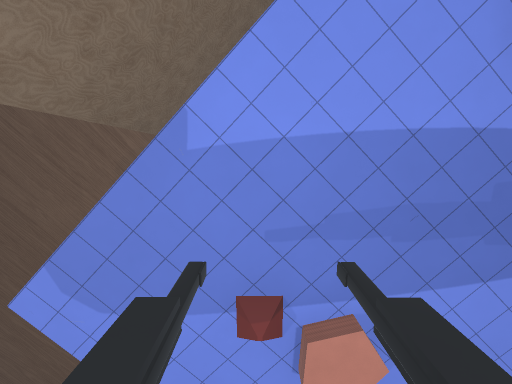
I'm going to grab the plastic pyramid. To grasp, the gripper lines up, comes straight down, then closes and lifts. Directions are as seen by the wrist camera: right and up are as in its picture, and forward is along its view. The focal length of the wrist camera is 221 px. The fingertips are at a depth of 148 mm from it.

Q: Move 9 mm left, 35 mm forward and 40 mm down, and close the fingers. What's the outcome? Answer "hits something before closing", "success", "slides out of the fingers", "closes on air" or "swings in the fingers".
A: closes on air

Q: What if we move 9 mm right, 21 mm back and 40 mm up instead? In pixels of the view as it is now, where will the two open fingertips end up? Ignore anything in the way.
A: (214, 210) and (365, 210)

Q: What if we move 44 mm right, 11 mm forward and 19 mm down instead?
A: (270, 289) and (392, 289)

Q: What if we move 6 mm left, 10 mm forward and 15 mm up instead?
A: (201, 242) and (323, 242)

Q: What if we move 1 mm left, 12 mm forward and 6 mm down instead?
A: (208, 271) and (328, 271)

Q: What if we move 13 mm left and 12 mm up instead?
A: (187, 250) and (317, 250)

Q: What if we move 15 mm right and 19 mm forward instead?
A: (231, 259) and (346, 259)
